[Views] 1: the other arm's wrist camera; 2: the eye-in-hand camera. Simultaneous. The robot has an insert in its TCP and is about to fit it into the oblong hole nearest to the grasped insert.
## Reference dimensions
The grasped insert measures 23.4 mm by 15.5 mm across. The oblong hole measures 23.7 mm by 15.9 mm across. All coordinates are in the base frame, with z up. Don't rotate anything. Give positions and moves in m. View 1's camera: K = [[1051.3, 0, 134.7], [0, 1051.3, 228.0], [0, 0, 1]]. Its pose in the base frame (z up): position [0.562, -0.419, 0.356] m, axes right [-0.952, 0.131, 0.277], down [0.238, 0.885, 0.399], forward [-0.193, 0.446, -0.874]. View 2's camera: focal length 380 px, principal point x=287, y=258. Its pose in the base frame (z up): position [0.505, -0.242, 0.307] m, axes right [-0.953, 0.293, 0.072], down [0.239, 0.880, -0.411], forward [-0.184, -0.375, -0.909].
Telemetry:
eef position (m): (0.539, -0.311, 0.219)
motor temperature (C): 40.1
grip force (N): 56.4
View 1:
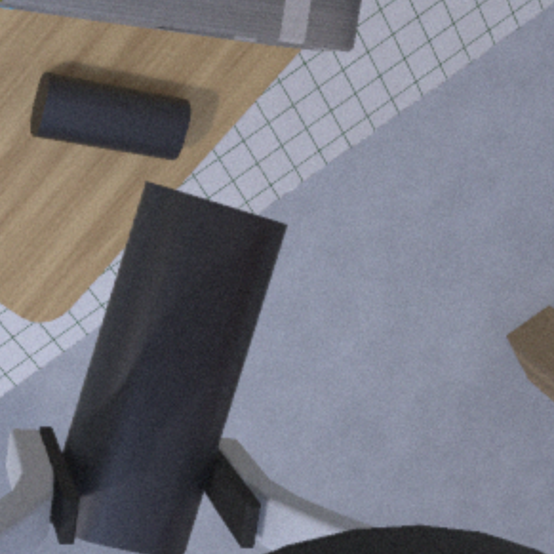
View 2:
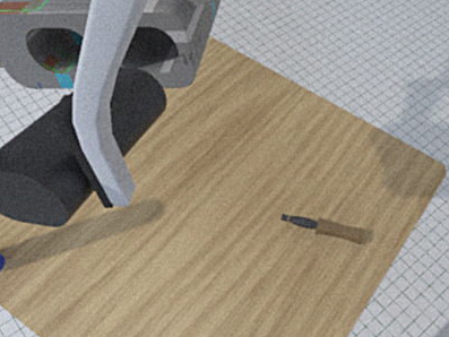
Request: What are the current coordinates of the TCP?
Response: (0.539, -0.311, 0.219)
